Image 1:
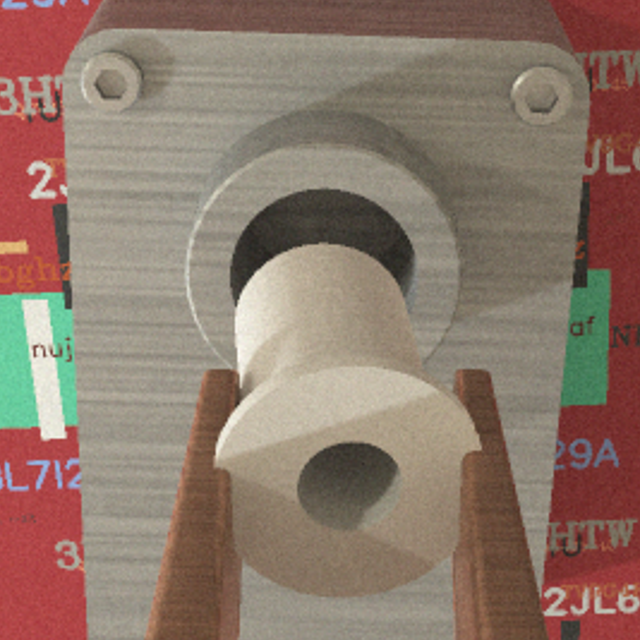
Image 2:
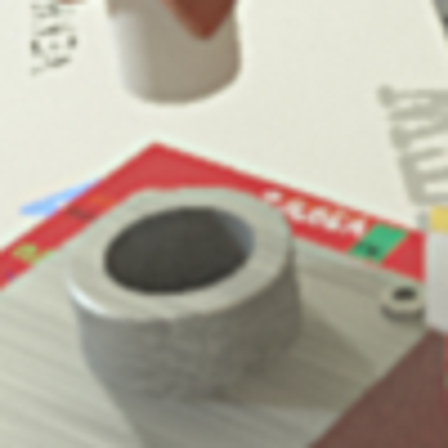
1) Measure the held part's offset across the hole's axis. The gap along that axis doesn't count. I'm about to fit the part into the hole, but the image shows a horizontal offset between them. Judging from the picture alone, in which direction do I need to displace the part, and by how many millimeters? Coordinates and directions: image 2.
Left, 3.7 mm.
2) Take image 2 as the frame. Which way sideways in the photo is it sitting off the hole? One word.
right
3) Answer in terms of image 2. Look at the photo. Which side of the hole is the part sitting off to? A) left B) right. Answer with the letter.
B
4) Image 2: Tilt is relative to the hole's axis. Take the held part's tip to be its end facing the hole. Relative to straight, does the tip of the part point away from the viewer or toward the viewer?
away
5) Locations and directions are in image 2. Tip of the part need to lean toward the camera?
Yes
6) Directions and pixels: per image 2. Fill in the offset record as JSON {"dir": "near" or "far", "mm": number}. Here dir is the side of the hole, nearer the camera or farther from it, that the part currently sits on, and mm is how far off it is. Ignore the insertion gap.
{"dir": "far", "mm": 3.8}
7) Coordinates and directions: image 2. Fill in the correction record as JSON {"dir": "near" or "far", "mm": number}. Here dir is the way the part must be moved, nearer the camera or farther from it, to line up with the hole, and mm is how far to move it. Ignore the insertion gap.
{"dir": "near", "mm": 3.8}
